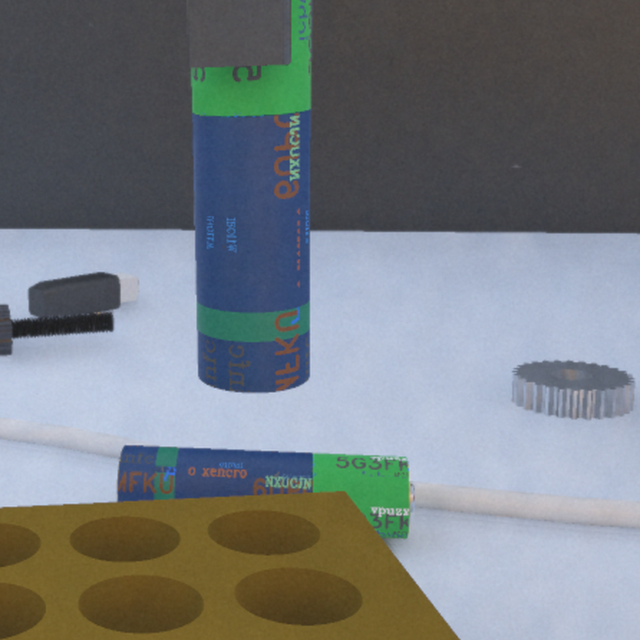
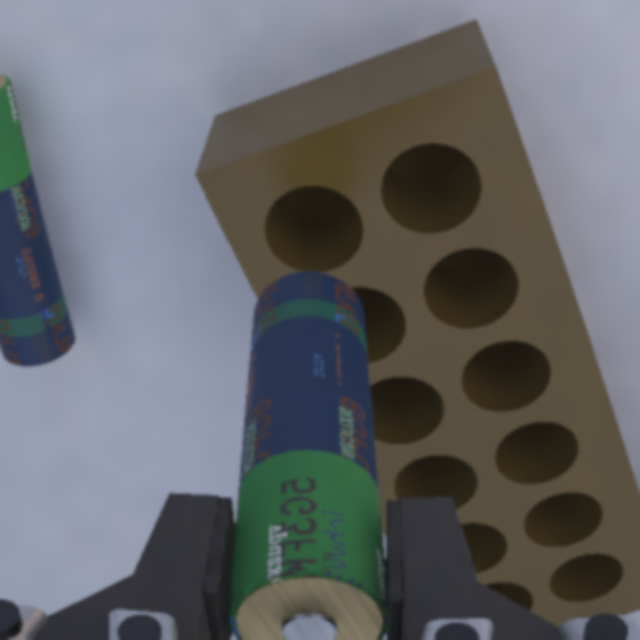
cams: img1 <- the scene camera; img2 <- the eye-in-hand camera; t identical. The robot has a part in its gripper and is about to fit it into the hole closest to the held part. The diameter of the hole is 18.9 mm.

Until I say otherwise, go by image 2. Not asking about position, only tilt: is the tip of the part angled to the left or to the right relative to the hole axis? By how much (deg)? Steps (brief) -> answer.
Tip at (308, 316)
50 mm back along its center line: (308, 533)
If it were straight, that would be at (294, 533)
The difference has a component of 14.4 px to the right
At about 8.05 px/mm, that's 14.4 / 8.05 = 1.8 mm
Its tail end leans asin(1.8 / 50) = 2° that way, so its tip points to the left
=> 2° left
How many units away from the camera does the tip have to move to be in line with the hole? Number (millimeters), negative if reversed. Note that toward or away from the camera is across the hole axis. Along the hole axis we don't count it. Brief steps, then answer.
Image 2: tip at (308, 316), hole at (313, 230)
Image 1: tip at (253, 376), hole at (263, 531)
Let g be the gap along the axis, d the offset away from image 2's camera, and s the offset to the right in image 2
s ≈ 0.2 mm
In image 2 it looks 14.5 mm out along the axis: 0.48 g + 0.88 d = 14.5
In image 1 it looks 25.2 mm out along the axis: 0.92 g + 0.09 d - 0.39 s = 25.2
Solving: g = 27.3 mm, d = 1.6 mm
=> -1.6
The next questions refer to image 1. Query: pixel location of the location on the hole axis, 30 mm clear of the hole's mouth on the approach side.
(263, 361)
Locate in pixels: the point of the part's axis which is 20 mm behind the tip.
(252, 259)
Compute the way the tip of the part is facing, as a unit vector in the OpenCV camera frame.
[0.05, 0.97, 0.23]
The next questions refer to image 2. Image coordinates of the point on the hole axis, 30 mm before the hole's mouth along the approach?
(307, 317)
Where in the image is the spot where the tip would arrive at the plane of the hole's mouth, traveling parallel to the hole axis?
(314, 237)
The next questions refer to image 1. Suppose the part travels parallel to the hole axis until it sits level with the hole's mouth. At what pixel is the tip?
(254, 530)
